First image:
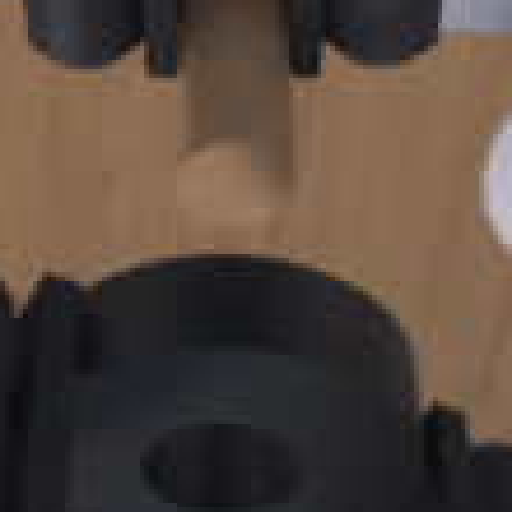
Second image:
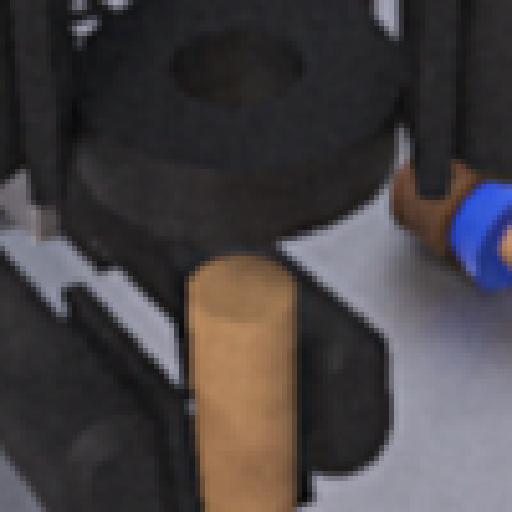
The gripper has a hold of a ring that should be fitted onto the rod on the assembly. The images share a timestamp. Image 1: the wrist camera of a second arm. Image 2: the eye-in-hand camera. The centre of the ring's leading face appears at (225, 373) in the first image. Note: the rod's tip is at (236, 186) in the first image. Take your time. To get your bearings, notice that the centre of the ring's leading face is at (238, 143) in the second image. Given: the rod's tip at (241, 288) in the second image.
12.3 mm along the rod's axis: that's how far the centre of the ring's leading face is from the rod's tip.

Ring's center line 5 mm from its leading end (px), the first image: (222, 458)
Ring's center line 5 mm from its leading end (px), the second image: (237, 75)
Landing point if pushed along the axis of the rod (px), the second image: (242, 303)
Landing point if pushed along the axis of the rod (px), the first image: (224, 203)
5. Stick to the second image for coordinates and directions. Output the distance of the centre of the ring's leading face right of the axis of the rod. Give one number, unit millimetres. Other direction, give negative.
0.0
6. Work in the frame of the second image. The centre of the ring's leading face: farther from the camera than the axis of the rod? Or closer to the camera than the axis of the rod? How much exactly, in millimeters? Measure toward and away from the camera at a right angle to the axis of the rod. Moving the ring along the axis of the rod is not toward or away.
1.5 mm closer
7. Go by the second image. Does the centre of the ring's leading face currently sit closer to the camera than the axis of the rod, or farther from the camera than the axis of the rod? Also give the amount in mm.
1.5 mm closer
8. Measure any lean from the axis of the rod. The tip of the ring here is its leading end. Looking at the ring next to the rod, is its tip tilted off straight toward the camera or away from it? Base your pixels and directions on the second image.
Its tip is tilted off away from the camera.
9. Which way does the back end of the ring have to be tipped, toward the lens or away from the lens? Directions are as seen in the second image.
Away from the lens
